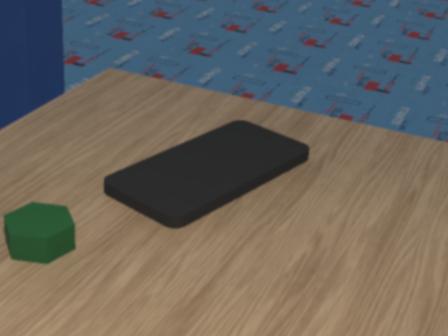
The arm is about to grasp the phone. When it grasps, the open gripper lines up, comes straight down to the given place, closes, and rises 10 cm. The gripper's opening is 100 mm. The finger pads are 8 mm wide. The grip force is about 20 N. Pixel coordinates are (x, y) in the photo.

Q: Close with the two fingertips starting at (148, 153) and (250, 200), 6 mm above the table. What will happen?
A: It's held firmly, and lifts cleanly.
